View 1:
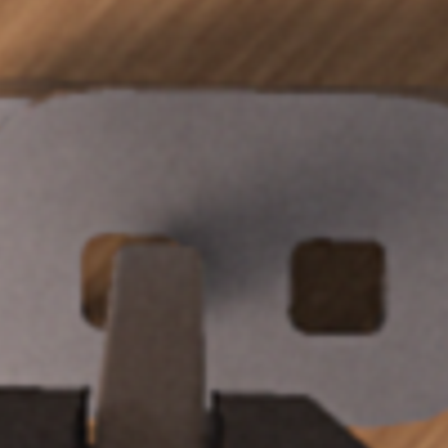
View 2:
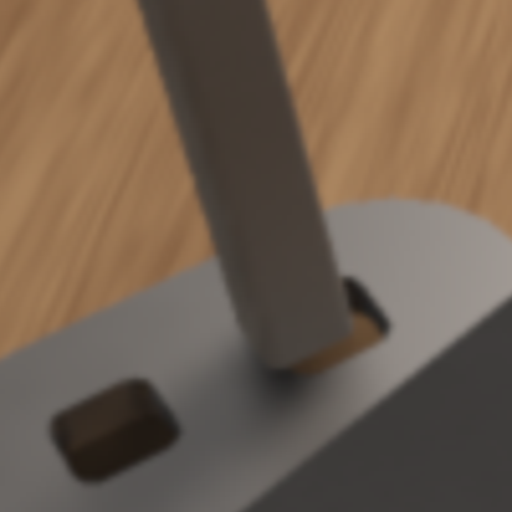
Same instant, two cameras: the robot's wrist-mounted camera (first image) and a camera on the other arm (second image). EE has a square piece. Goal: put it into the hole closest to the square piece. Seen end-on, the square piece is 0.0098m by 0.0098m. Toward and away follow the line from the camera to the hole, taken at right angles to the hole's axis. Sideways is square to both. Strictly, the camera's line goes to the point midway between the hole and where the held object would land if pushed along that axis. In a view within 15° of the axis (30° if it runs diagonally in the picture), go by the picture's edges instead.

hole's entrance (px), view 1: (130, 282)
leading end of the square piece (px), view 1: (157, 287)
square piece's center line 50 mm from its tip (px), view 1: (150, 429)
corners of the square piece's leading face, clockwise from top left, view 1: (114, 243), (203, 246), (200, 331), (113, 328)
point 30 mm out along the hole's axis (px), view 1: (124, 347)
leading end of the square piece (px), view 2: (295, 324)
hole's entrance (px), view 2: (327, 325)
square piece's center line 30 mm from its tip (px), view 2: (231, 103)
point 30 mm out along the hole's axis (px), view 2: (270, 113)
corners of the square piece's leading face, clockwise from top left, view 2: (231, 318), (318, 276), (360, 331), (271, 374)
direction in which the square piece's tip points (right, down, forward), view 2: [0.05, 0.75, 0.66]
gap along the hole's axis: 2.1 mm
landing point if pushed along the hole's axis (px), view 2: (299, 338)
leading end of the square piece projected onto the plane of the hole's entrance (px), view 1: (158, 283)
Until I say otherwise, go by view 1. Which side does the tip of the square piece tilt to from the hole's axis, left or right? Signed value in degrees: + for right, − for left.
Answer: 0
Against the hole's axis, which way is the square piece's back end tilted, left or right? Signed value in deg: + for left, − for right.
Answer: 0
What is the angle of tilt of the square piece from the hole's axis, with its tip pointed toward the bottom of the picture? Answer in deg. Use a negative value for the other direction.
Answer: -2
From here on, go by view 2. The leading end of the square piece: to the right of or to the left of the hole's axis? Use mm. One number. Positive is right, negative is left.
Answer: -3.0
